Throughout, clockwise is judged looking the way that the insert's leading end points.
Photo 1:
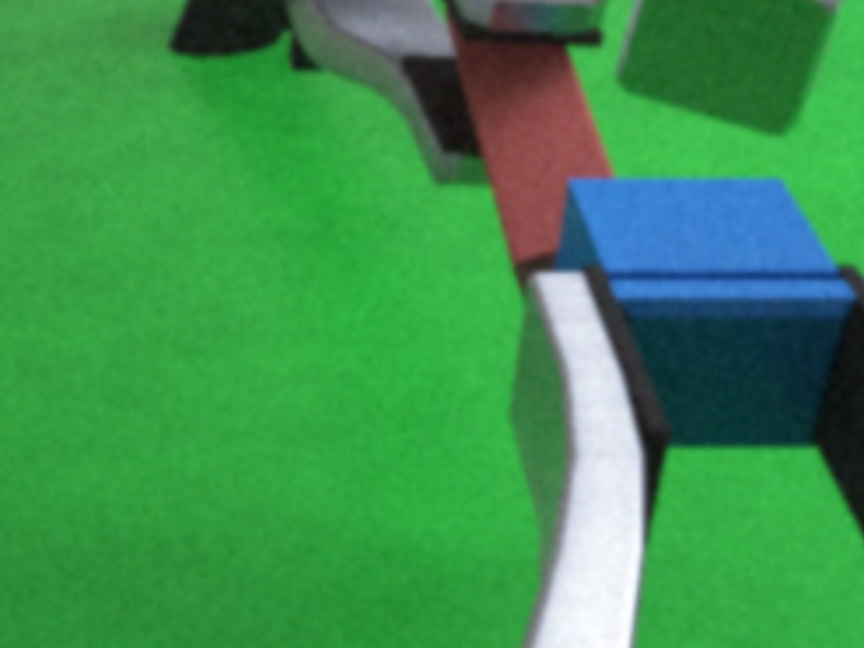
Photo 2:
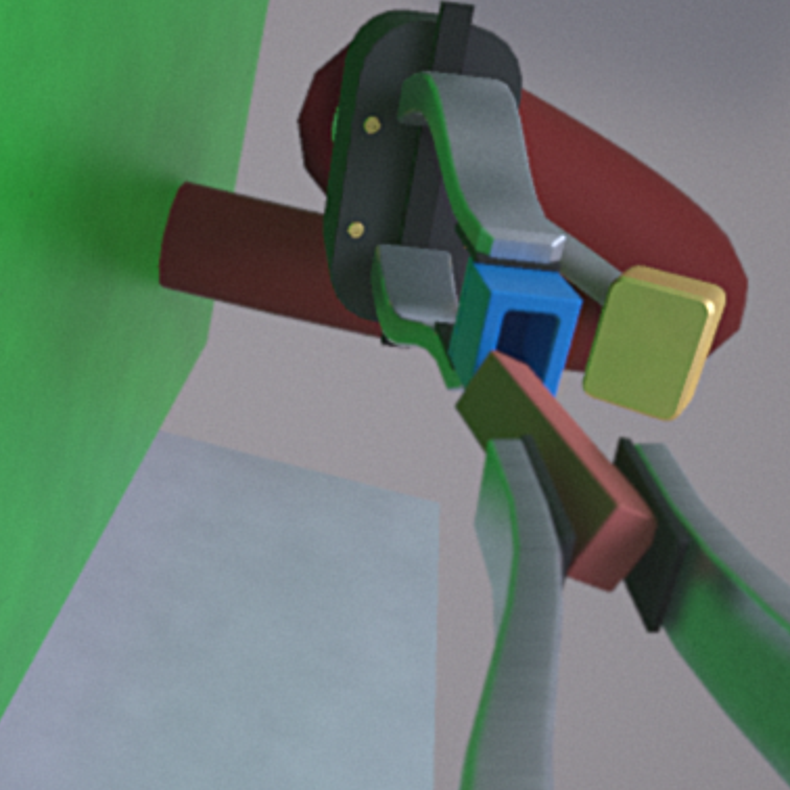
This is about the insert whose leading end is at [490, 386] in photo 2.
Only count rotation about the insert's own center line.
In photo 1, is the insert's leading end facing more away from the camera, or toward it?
Toward
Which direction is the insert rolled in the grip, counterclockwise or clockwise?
Clockwise
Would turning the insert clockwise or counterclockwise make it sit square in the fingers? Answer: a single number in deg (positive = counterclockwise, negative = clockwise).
26
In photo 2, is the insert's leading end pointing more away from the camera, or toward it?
Away
